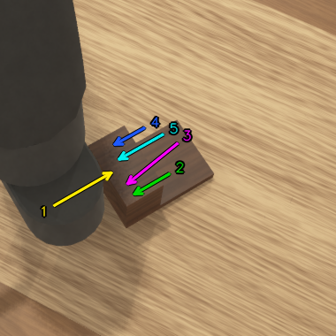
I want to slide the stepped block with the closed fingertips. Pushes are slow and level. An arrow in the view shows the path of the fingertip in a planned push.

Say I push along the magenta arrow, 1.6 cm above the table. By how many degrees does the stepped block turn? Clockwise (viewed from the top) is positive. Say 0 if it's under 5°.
0
